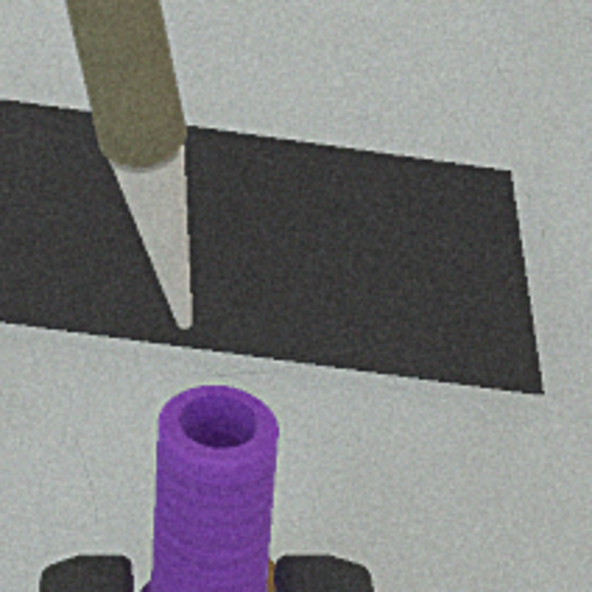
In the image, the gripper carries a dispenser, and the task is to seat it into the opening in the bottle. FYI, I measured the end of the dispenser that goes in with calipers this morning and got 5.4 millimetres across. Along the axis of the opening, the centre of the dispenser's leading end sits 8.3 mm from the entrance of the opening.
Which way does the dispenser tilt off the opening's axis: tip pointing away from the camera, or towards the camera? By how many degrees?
7° away
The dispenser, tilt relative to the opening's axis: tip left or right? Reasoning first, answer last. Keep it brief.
Tip at [184, 323]
20 mm back along its center line: [138, 115]
If it were straight, that would be at [196, 94]
The difference has a component of 55.8 px left
At about 14.18 px/mm, that's 55.8 / 14.18 = 3.9 mm
Its rear end leans asin(3.9 / 20) = 11° that way, so its tip points right
Answer: Right
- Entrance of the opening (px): [218, 421]
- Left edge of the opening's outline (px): [179, 418]
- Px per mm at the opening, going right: 13.0
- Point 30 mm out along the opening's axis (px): [239, 83]
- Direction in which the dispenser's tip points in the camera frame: [0.20, 0.84, 0.50]
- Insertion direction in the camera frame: [-0.01, 0.91, 0.42]
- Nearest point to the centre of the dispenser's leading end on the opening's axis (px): [223, 334]
